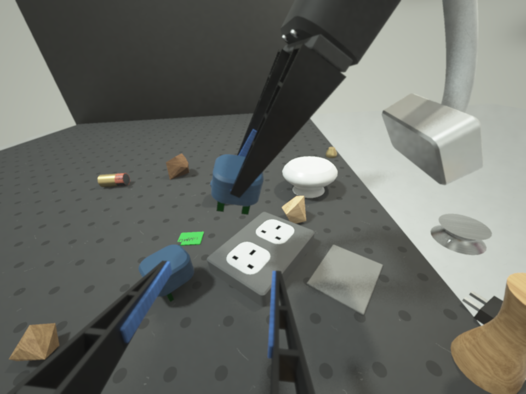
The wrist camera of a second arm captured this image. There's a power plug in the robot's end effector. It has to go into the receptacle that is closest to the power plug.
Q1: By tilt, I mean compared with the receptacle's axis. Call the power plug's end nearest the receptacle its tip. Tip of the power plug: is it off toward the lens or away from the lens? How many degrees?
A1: Away from the lens, 7.7°

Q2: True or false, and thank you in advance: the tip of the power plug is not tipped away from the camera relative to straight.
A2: False

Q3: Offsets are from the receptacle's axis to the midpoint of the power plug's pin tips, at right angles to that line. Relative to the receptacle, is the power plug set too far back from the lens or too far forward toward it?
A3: Too far forward toward the lens, 2.3 mm.

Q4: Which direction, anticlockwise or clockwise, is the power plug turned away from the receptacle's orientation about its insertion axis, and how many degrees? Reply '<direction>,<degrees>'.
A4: anticlockwise,40.8

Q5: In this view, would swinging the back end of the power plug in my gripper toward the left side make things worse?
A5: No

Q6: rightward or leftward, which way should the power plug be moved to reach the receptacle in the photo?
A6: rightward

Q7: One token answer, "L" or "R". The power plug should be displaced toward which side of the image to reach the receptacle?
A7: R

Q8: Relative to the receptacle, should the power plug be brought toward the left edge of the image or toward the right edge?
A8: It should be brought toward the right edge.
